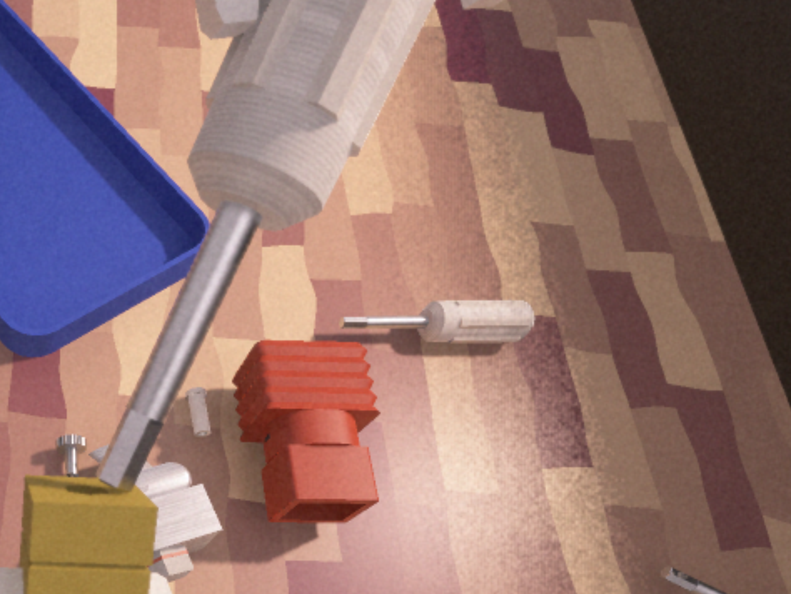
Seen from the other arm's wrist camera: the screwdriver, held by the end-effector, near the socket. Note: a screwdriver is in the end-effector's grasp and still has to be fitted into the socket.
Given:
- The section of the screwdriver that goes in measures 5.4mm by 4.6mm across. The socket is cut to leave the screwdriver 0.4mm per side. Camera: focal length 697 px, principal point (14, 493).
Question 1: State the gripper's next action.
Tilt the screwdriver's tail end 20 degrees left and 3 degrees to the near side, pivoting on its tip. Move the screwdriver 0.0033 m left. Then guide it straight in.
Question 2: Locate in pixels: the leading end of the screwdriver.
(112, 485)
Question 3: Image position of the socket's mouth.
(86, 489)
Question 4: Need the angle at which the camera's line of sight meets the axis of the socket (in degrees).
78
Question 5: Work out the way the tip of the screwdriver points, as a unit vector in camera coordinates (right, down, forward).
[-0.39, 0.90, 0.21]
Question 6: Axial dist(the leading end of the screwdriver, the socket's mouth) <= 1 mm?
yes
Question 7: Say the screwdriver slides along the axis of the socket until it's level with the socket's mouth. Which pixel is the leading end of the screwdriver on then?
(111, 491)
